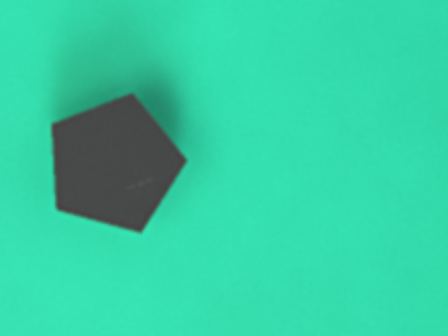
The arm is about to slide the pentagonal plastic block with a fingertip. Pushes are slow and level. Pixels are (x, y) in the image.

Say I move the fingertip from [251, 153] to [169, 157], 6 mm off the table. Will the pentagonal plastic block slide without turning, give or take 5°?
Yes

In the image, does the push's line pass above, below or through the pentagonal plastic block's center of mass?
Through it

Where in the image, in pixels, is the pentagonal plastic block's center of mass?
[111, 163]
